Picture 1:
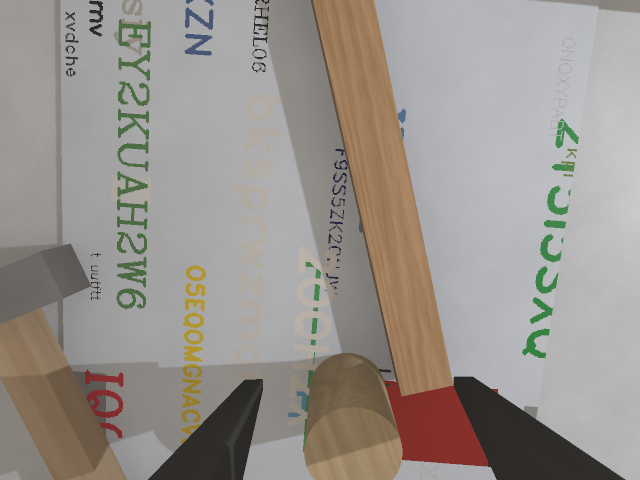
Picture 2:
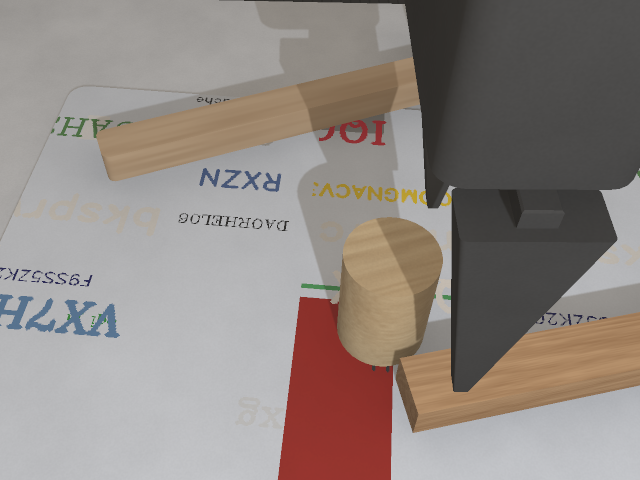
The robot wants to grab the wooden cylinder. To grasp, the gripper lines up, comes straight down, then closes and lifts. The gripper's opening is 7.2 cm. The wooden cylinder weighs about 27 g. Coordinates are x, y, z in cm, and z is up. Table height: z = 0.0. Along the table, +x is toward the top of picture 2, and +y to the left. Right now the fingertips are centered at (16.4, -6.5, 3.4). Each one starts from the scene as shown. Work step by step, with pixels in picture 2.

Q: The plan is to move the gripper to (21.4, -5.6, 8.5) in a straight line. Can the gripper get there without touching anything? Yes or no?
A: Path of the gripper's tip: (444, 284) to (424, 82)
Height above the table: 3.4 cm to 8.5 cm
Nothing is in the way.
Answer: Yes

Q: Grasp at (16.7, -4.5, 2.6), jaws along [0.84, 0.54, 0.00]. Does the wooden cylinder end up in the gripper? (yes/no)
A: Open fingertips: (333, 227) and (447, 365)
Their height above the table: 2.6 cm
Way in: clear.
The fingers overlap it by 2.2 cm from their tips.
Width at the pads: 3.4 cm
Once gripped, the pads press on it head-on.
Weight: about 27 g
Center of mass: (386, 294), 0.1 cm horizontally from the middle of where it's gripped
The pads can hold that.
Answer: yes

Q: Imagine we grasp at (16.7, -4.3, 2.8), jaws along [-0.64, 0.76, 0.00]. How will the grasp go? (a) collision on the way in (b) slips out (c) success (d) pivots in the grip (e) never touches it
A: Open fingertips: (307, 341) and (449, 239)
Their height above the table: 2.8 cm
Way in: clear.
The fingers overlap it by 2.0 cm from their tips.
Width at the pads: 3.4 cm
Once gripped, the pads press on it head-on.
Weight: about 27 g
Center of mass: (386, 294), 0.2 cm horizontally from the middle of where it's gripped
The pads can hold that.
Answer: c

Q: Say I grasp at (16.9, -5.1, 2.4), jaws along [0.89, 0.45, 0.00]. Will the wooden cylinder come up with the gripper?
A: Open fingertips: (355, 222) and (454, 365)
Their height above the table: 2.4 cm
Way in: clear.
The fingers overlap it by 2.4 cm from their tips.
Width at the pads: 3.4 cm
Once gripped, the pads press on it about 5° from head-on.
Weight: about 27 g
Center of mass: (386, 294), 0.6 cm horizontally from the middle of where it's gripped
The pads can hold that.
Answer: Yes

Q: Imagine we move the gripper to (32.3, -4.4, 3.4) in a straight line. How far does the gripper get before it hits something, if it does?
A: Path of the gripper's tip: (444, 284) to (367, 22)
Height above the table: 3.4 cm to 3.4 cm
After 2.7 cm, a finger hits the wooden cylinder at (431, 284).
Answer: About 2.7 cm

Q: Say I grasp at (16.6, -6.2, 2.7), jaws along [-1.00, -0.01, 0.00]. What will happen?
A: Open fingertips: (422, 216) and (443, 378)
Their height above the table: 2.7 cm
Way in: clear.
The fingers overlap it by 2.1 cm from their tips.
They meet a corner or a slope.
That's too steep for friction to hold.
Answer: It slips out as the fingers close.
